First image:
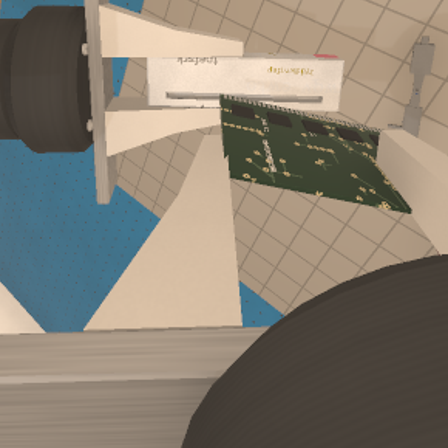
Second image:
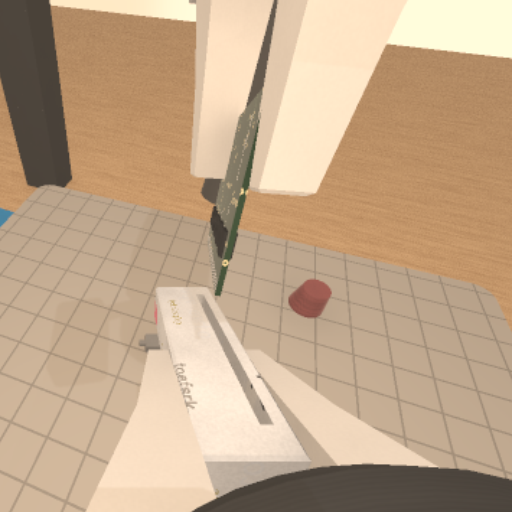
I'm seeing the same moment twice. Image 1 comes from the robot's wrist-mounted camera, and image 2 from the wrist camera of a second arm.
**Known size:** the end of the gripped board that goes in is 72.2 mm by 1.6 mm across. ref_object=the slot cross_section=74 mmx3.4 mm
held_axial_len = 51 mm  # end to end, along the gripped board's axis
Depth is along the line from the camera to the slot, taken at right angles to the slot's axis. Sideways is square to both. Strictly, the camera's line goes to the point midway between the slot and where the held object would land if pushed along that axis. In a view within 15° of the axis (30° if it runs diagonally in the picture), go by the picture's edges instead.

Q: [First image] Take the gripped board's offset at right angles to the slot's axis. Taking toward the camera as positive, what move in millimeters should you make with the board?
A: 10 mm

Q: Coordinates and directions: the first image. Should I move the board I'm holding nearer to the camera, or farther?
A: I should move it nearer.

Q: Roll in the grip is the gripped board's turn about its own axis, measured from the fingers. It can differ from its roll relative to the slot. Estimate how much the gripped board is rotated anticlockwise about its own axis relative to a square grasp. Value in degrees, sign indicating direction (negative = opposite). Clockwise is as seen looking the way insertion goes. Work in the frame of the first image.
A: -15

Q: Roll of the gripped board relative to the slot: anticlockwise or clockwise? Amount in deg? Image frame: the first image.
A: clockwise, 12°

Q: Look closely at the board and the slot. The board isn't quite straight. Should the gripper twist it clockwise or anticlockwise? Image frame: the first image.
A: anticlockwise

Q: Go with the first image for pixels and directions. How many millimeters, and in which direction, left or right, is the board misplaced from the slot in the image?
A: 21 mm, right

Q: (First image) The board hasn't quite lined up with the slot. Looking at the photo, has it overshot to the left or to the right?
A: It has overshot to the right.

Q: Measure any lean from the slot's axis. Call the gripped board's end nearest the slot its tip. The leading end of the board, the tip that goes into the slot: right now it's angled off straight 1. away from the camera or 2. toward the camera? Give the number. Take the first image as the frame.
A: 2

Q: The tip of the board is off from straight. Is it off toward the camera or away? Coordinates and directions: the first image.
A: toward
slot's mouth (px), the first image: [244, 97]
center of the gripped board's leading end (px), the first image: [303, 113]
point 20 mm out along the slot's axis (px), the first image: [247, 112]
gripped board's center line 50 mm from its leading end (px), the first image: [350, 196]
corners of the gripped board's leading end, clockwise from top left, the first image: [223, 93], [381, 129], [380, 132], [222, 97]
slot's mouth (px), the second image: [222, 339]
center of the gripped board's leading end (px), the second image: [211, 261]
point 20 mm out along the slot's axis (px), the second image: [231, 286]
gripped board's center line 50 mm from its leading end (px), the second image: [247, 113]
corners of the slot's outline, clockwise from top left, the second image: [195, 294], [203, 294], [273, 424], [259, 424]
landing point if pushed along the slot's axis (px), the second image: [206, 308]
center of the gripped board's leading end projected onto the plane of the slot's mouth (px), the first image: [293, 98]

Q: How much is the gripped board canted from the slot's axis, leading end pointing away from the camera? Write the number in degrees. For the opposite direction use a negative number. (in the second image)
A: -4

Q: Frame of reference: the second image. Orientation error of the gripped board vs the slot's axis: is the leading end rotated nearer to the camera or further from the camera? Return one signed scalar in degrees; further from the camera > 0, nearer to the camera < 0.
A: -4
